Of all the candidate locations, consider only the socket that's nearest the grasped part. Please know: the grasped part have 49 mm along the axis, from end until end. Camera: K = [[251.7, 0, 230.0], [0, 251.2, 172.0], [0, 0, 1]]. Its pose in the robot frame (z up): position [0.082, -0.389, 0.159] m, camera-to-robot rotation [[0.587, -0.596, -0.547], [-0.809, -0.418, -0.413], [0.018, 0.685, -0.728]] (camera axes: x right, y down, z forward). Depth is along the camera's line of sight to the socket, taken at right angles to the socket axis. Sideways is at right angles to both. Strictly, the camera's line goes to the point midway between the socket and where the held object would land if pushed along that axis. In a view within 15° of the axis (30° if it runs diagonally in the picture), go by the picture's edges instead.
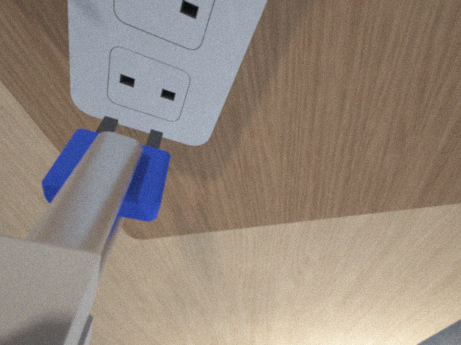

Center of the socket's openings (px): [148, 88]
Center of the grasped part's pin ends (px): [134, 126]
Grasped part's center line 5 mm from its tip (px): [132, 132]
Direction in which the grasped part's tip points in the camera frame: [-0.03, -0.71, 0.70]
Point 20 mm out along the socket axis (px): [139, 106]
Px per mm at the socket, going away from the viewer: 1.6
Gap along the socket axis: 22.9 mm
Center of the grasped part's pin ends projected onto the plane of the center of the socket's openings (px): [145, 104]

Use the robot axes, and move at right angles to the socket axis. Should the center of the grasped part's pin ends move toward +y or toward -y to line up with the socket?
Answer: +y

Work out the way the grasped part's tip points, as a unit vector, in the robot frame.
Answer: [0.03, 0.03, -1.00]

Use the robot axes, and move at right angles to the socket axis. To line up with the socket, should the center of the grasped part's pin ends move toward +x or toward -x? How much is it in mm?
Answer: 10.5 mm +x

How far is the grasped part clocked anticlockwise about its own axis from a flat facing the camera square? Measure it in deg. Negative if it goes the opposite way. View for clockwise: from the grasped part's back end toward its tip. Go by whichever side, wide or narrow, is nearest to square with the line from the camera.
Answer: 9

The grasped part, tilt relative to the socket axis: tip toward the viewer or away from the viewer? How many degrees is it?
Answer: 1 degree toward

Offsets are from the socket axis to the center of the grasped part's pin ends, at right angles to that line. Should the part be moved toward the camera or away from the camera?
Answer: toward the camera

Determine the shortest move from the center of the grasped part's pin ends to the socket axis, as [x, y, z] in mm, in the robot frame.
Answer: [10.5, 2.7, 0.0]
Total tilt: 2 degrees
